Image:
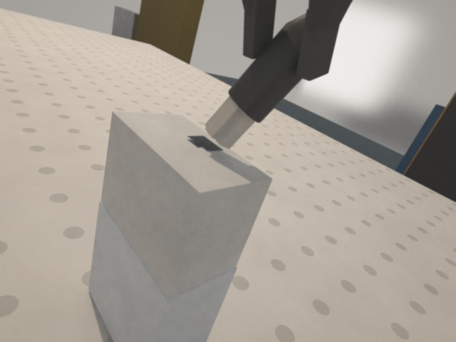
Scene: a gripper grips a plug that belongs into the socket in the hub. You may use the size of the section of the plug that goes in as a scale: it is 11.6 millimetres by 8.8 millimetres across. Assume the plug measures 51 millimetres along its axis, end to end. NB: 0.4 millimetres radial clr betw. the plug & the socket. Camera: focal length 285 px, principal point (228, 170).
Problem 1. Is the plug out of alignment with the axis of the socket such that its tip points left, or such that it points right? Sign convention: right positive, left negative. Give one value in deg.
-24

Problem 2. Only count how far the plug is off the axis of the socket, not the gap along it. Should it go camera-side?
No.

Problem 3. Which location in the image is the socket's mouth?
(205, 143)

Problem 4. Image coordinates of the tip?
(216, 137)

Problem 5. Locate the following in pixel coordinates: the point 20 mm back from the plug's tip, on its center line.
(252, 97)

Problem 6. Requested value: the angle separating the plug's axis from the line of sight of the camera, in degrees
75

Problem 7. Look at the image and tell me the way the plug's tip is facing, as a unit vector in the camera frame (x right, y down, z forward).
[-0.66, 0.68, 0.32]

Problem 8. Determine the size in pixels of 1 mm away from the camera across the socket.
0.9

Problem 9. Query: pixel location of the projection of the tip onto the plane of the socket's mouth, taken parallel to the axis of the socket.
(212, 149)

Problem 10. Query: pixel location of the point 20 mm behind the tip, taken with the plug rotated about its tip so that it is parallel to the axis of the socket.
(232, 85)
